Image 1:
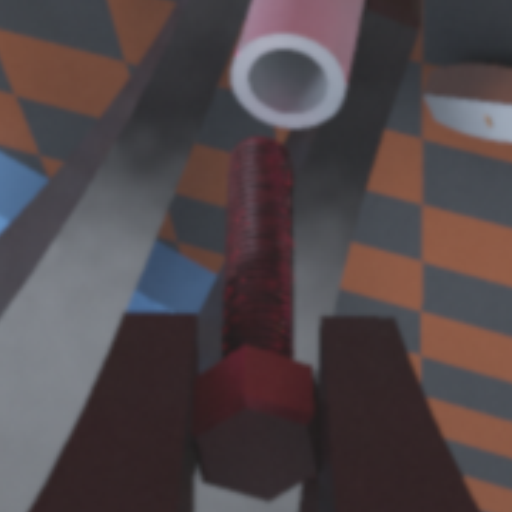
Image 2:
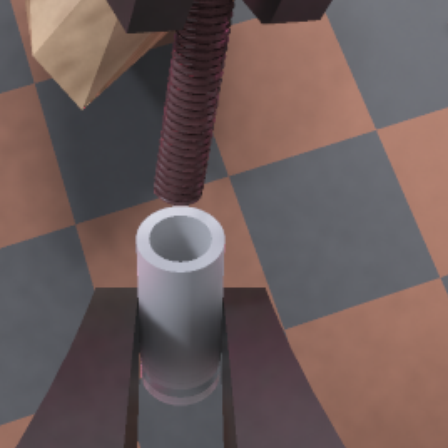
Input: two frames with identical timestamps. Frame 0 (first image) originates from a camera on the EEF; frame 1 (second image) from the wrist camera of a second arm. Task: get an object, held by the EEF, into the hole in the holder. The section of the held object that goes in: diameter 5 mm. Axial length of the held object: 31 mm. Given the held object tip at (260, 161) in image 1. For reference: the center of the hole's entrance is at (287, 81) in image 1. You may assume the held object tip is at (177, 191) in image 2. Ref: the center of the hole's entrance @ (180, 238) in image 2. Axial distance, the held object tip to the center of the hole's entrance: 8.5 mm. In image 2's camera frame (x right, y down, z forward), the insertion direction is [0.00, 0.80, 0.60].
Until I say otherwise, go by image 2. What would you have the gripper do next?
Swing the object's back end 7.1° left and 6.9° toward the camera, pivoting on its tip. Move the object 1.7 mm away from the camera. Then slide it straight in.
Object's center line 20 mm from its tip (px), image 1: (258, 332)
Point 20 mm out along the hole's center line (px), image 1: (245, 246)
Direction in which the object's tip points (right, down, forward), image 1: [0.04, -0.47, 0.88]
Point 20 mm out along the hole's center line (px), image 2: (180, 88)
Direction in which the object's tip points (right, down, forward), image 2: [-0.12, 0.86, 0.50]
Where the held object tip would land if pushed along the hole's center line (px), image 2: (178, 250)
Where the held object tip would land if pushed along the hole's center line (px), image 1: (277, 96)
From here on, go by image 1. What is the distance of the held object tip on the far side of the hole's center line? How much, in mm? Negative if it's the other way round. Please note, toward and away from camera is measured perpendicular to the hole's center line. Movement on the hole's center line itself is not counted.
1.7
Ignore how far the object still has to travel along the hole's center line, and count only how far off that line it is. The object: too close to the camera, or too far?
Too far
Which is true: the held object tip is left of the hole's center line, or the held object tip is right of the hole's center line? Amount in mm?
Left, 0.5 mm
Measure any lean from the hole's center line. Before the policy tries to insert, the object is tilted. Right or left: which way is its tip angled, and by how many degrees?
Left, 8.0 degrees
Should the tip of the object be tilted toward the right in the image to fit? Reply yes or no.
yes
